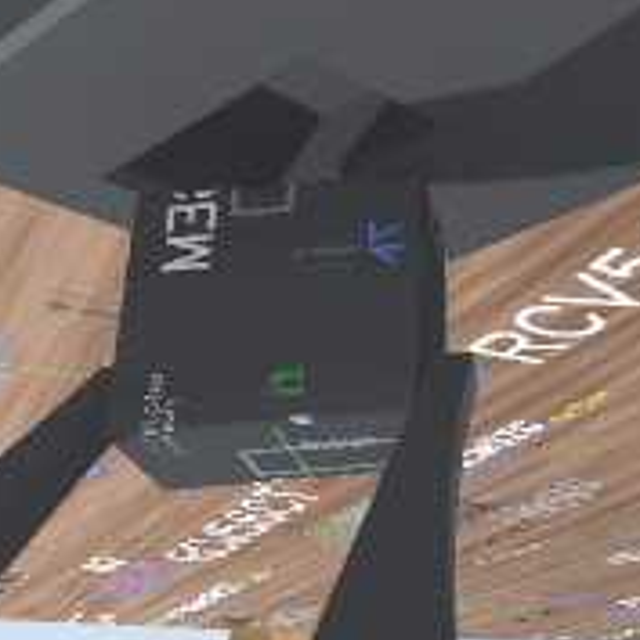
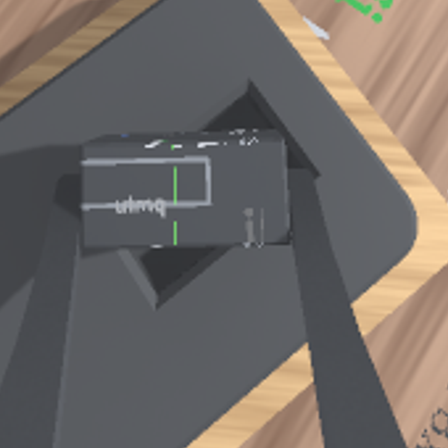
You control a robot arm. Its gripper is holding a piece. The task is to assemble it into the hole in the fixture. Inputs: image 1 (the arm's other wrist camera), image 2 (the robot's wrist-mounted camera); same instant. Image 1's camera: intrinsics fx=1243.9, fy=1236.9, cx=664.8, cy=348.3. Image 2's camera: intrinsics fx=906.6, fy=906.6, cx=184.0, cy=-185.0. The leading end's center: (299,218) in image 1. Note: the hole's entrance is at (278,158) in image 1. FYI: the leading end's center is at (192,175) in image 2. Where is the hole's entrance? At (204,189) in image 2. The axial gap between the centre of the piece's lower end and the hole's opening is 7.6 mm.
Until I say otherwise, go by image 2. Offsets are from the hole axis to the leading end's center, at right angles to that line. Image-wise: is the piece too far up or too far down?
Too far up

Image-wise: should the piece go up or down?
Down

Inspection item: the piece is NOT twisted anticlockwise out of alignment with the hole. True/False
True

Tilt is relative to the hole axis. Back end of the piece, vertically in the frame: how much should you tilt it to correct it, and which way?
7°, up

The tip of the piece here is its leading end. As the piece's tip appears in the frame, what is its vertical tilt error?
Tip tilted up

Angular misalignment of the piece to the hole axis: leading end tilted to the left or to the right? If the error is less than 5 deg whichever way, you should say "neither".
neither

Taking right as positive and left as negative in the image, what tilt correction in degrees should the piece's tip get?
-2°

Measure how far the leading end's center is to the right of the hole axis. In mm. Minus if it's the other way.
-2.4

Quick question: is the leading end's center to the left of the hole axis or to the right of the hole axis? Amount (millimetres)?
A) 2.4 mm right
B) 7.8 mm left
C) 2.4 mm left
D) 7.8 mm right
C

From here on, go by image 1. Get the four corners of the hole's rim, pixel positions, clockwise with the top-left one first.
(119,178), (311,67), (443,137), (252,230)

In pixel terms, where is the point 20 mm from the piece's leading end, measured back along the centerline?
(289,354)

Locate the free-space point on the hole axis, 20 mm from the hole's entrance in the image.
(269,299)

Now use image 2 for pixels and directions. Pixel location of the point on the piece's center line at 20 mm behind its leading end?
(187,185)

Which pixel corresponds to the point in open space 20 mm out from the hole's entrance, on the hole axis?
(203,187)

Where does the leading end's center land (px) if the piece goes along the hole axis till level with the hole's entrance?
(192,176)

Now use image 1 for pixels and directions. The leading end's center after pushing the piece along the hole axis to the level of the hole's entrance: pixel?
(302,167)
